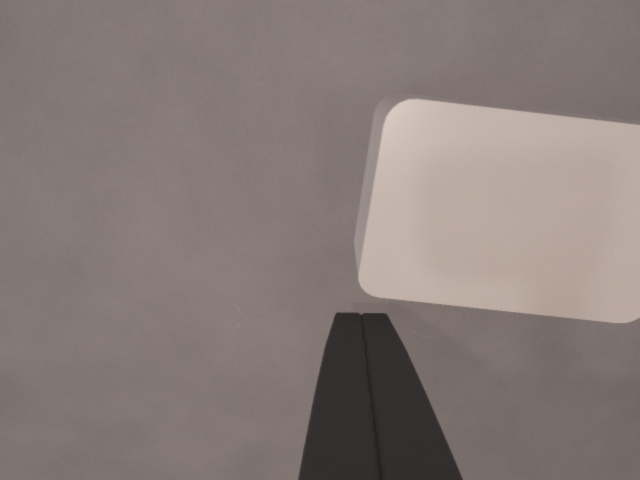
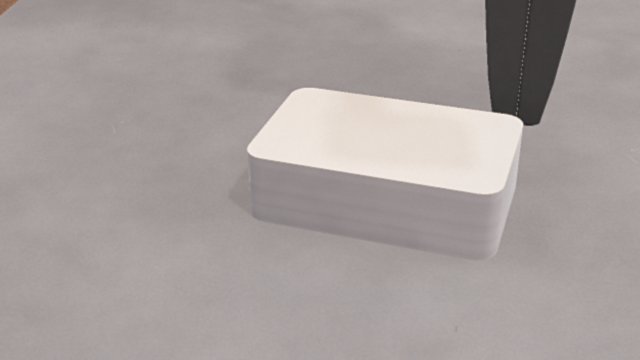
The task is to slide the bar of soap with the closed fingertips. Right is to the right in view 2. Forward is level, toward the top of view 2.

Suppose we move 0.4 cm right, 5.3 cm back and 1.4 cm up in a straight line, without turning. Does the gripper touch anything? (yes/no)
yes
